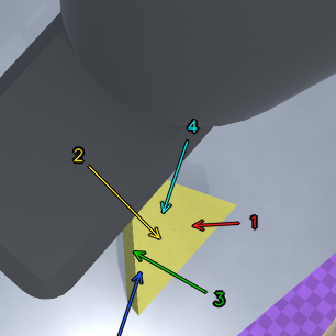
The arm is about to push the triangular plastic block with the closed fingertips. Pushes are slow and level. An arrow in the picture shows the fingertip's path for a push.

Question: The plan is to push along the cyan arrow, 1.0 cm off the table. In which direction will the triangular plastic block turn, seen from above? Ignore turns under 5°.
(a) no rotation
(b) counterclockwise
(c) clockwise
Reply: a

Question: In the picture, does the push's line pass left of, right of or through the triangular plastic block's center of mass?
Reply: Through it

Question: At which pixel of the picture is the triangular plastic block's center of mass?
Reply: (159, 228)

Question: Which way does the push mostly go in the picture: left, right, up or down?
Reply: down
